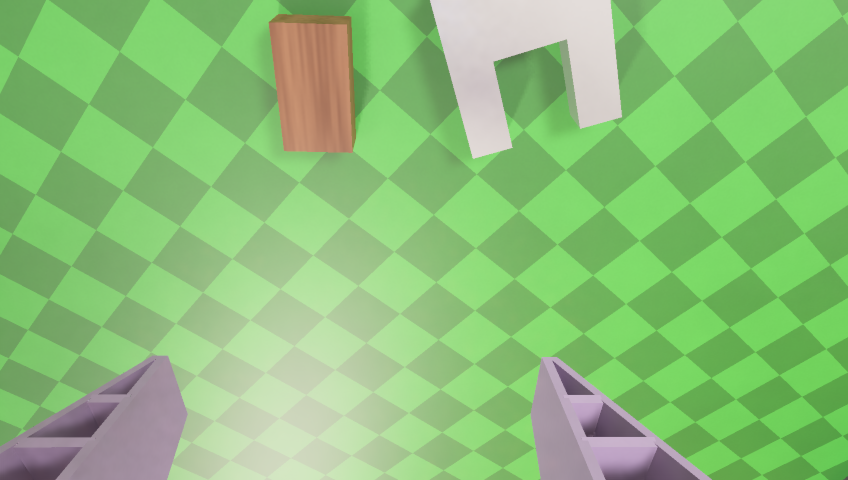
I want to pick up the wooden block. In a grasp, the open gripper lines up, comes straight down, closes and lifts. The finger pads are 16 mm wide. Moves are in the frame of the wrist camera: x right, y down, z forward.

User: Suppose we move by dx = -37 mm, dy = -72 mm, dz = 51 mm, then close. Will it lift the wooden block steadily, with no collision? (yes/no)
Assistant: yes
